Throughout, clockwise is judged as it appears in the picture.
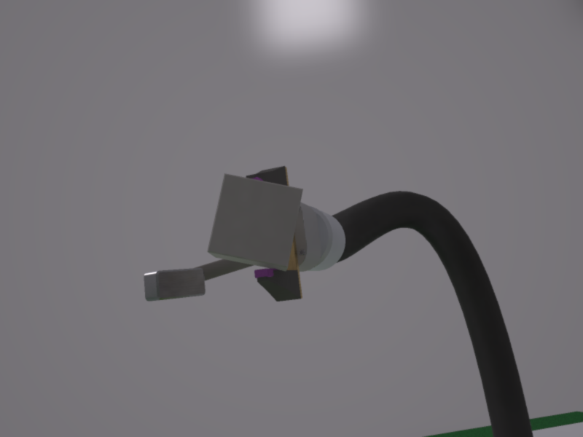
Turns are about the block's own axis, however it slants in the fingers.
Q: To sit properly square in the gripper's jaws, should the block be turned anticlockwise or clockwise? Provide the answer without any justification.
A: Anticlockwise
